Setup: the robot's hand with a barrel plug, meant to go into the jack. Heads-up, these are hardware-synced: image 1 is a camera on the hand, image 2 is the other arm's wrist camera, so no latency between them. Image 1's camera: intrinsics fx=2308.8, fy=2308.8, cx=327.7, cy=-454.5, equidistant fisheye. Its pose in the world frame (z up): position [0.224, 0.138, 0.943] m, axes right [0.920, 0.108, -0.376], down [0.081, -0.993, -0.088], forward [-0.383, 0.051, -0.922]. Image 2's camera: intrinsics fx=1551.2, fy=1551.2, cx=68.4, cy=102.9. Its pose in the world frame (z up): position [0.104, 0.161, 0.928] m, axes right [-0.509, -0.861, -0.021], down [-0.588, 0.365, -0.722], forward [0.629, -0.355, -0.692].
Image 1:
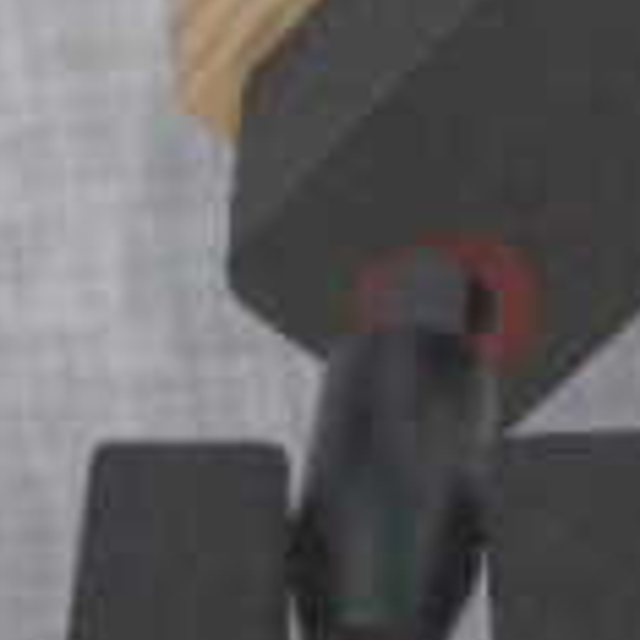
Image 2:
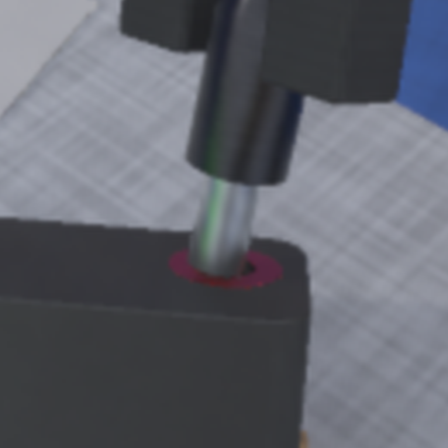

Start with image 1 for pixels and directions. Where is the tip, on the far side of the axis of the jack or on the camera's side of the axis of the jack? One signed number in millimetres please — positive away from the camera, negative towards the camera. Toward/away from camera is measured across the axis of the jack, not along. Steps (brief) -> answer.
Image 1: tip at (422, 275), jack at (445, 308)
Image 2: tip at (213, 272), jack at (225, 266)
Let g be the gap along the axis, d the offset away from image 1's camera, and s the offset to the right in image 1
s ≈ -1.3 mm
In image 1 it looks -2.1 mm out along the axis: 0.55 g + 0.84 d + 0.01 s = -2.1
In image 2 it looks -0.6 mm out along the axis: 0.94 g + 0.25 d + 0.25 s = -0.6
Solving: g = 0.4 mm, d = -2.8 mm
So: -2.8

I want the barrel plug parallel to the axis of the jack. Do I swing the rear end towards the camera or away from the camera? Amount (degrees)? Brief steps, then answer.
If it were straight, the barrel plug would be seen about 33° from end-on
It's seen about 37° from end-on
Its rear end leans 37 - 33 = 4° away from the camera, so its tip points towards the camera
So: towards, 4°

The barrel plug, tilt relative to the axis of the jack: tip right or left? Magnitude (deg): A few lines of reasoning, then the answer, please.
Tip at (422, 275)
30 mm back along its center line: (375, 624)
If it were straight, that would be at (439, 591)
The difference has a component of 65.6 px left
At about 20.11 px/mm, that's 65.6 / 20.11 = 3.3 mm
Its rear end leans asin(3.3 / 30) = 6° that way, so its tip points right
So: right, 6°
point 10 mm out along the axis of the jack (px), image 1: (452, 402)
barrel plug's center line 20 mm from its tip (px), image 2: (255, 76)
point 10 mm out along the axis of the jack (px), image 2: (232, 169)
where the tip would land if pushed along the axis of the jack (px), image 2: (213, 276)
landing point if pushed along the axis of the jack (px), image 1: (422, 272)
